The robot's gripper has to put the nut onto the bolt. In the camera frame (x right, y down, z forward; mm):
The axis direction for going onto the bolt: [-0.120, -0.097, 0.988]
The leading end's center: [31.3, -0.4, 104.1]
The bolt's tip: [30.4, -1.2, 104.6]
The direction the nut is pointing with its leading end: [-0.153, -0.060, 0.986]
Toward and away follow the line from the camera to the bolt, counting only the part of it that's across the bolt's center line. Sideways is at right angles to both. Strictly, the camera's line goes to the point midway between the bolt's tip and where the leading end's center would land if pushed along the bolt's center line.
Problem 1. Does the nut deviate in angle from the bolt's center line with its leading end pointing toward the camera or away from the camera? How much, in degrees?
toward, 1°
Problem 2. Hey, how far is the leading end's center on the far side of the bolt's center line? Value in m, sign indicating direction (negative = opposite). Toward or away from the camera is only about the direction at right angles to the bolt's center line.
0.0010
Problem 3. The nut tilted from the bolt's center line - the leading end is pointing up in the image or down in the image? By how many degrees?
down, 2°
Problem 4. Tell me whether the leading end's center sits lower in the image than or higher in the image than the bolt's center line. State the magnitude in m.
lower, 0.0005 m
